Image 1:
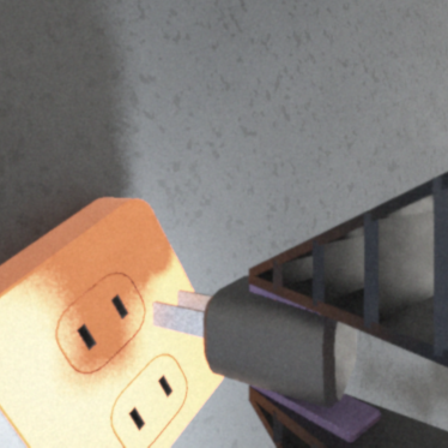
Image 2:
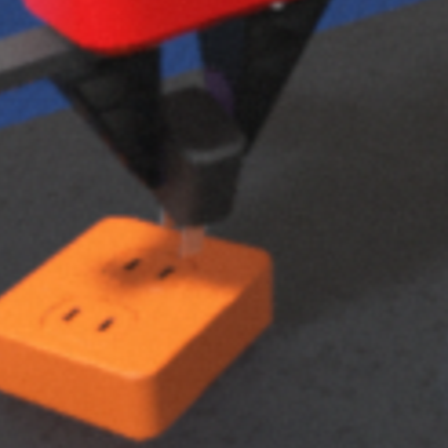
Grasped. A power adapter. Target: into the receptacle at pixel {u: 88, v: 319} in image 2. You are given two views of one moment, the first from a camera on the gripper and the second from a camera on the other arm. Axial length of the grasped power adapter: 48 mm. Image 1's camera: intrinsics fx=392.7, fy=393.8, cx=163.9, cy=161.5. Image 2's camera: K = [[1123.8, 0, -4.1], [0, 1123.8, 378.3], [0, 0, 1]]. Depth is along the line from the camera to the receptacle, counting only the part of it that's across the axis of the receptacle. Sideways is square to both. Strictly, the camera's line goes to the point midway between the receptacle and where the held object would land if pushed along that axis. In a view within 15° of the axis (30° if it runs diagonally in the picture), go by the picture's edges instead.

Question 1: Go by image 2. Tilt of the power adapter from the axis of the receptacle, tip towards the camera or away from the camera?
away

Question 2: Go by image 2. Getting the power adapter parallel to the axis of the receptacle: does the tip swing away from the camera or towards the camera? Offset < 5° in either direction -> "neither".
towards

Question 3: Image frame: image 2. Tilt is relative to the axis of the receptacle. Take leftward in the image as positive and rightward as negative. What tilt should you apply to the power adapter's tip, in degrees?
-7.0°

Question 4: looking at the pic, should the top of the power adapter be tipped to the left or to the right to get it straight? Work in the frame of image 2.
left

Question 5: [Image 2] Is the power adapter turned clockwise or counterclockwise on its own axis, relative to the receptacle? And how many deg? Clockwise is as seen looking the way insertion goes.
clockwise, 29.7°

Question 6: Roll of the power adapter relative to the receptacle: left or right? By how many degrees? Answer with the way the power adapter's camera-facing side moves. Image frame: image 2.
left, 29.7°

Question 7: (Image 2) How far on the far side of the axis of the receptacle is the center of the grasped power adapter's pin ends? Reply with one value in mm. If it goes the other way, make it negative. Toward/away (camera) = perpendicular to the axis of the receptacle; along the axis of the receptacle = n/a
17.2

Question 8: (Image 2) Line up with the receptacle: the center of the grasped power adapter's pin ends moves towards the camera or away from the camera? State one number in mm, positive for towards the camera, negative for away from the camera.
17.2

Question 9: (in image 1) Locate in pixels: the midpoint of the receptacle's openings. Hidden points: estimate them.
(151, 402)

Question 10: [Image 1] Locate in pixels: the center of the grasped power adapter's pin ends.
(166, 306)

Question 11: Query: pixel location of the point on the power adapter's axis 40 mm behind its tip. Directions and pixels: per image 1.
(311, 337)

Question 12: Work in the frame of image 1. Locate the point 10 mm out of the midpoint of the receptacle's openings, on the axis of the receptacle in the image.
(170, 416)

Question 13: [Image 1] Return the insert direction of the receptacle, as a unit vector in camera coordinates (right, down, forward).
[-0.59, 0.06, 0.81]

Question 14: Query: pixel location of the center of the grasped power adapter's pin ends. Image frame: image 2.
(180, 239)

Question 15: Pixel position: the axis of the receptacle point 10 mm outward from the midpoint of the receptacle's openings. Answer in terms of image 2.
(85, 291)

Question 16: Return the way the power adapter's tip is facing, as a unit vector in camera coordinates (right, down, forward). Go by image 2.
[0.03, 0.59, 0.81]

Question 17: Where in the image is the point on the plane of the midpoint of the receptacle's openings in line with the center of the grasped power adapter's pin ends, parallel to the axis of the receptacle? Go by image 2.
(182, 280)

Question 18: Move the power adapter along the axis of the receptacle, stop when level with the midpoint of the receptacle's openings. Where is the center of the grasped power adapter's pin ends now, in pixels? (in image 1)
(139, 295)
